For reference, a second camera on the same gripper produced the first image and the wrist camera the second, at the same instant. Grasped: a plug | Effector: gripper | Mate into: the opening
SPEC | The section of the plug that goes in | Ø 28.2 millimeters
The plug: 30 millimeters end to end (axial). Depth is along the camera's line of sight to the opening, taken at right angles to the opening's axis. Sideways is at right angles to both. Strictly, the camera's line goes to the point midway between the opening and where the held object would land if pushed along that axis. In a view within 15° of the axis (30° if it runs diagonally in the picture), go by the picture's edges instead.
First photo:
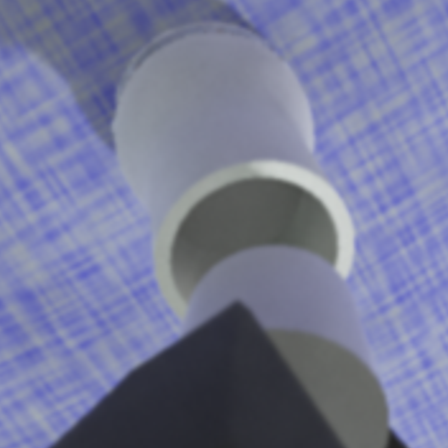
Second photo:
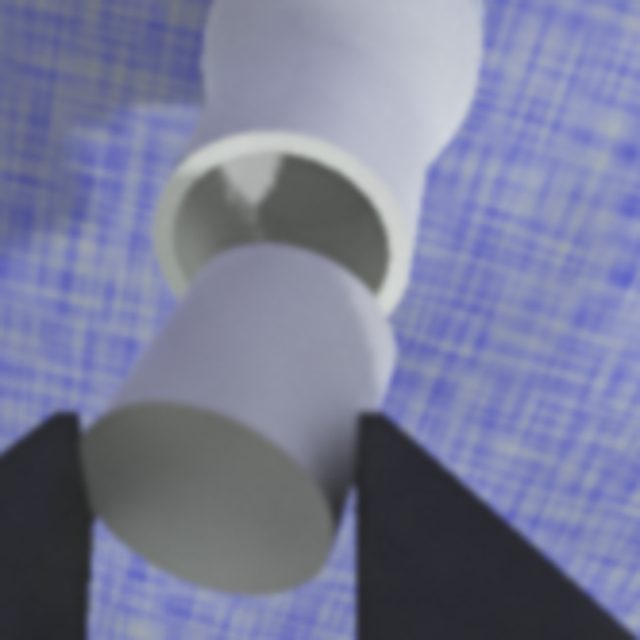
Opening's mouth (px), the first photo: (255, 256)
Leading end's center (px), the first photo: (271, 324)
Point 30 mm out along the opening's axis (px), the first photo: (287, 352)
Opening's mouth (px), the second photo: (280, 248)
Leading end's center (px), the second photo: (289, 333)
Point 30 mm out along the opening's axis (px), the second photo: (237, 388)
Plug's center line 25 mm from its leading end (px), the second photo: (217, 473)
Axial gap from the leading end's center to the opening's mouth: 15.0 mm
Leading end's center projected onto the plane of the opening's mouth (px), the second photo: (307, 267)
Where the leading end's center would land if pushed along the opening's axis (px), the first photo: (257, 278)

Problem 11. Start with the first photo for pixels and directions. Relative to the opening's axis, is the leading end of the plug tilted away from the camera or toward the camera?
Away

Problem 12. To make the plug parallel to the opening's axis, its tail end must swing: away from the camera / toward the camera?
Away

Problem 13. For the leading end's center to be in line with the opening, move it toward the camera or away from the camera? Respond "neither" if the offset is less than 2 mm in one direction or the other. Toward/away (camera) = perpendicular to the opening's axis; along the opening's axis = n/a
Toward

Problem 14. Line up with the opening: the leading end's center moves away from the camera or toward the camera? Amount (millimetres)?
Toward, 4.4 mm

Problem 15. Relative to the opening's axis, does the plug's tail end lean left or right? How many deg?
Left, 8 degrees

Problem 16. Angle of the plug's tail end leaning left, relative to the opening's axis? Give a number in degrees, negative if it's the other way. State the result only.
8

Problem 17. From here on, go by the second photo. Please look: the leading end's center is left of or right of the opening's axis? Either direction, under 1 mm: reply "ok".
Right

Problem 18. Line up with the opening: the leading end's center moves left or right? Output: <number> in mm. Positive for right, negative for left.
-4.1
